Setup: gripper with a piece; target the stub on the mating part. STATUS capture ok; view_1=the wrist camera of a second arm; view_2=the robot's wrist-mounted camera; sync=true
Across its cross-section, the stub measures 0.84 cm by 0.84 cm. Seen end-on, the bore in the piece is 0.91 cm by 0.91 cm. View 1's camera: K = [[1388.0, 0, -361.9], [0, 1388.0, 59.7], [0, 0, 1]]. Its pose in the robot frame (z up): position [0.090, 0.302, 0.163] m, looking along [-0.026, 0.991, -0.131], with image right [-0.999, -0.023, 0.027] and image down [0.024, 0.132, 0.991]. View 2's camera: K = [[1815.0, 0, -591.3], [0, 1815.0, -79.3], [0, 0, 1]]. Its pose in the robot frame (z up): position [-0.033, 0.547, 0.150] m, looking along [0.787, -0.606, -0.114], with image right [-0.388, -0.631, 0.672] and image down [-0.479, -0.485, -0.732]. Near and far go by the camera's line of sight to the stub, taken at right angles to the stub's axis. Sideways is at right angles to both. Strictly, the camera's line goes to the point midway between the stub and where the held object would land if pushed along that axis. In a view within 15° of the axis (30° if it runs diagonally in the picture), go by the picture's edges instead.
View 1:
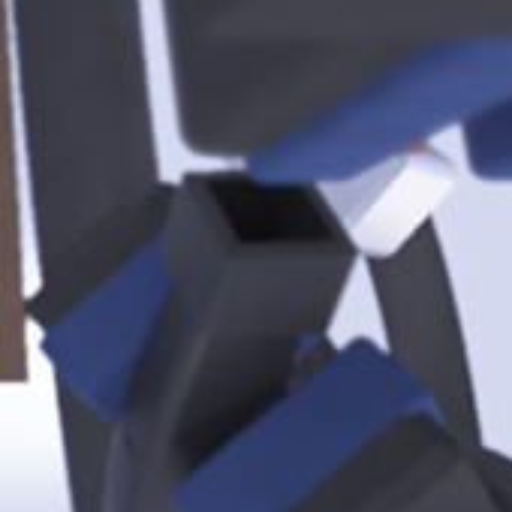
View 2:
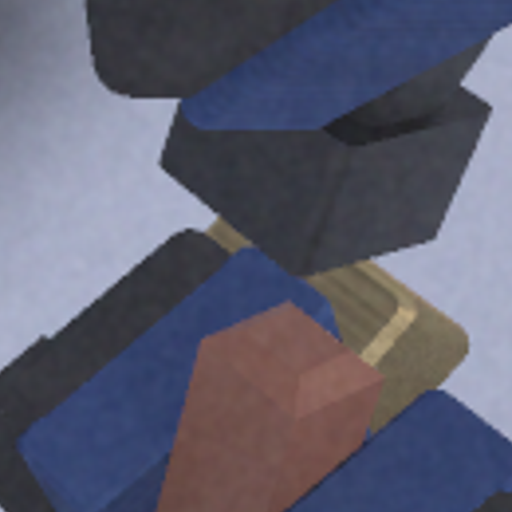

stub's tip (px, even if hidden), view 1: (340, 134)
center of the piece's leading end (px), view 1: (268, 209)
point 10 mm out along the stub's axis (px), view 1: (302, 214)
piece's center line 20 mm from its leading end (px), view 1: (218, 357)
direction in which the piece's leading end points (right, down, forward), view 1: [-0.01, -0.82, -0.58]
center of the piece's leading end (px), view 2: (292, 202)
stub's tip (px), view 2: (297, 339)
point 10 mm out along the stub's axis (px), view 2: (330, 232)
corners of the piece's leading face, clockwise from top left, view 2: (150, 164), (290, 129), (441, 241), (295, 283)
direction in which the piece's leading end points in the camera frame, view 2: [-0.06, 0.87, 0.50]
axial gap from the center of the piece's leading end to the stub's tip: 14.6 mm
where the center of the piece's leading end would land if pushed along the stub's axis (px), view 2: (246, 363)
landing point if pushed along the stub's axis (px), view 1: (320, 95)
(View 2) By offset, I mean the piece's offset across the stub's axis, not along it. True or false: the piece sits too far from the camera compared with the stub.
False
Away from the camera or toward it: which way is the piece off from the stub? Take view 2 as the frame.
toward
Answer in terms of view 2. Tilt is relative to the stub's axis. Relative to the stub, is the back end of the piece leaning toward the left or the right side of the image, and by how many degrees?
Toward the right side, 3.9 degrees
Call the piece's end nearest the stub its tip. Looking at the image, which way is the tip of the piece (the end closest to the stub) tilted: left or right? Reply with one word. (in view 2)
left
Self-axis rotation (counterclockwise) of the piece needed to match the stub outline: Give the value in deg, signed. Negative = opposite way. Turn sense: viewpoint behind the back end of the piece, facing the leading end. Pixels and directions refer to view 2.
2.1
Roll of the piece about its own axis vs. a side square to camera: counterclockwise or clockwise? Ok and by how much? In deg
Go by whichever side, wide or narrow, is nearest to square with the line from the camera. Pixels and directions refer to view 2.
33.5° clockwise
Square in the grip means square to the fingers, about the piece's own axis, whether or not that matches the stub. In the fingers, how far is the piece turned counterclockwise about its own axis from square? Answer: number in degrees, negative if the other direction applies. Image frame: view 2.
23.2
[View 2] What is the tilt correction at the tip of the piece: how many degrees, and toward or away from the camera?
5.4° away from the camera
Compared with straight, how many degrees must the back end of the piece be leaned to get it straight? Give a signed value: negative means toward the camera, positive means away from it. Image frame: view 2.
-5.4°
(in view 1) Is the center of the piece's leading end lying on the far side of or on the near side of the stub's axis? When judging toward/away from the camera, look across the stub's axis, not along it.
far side
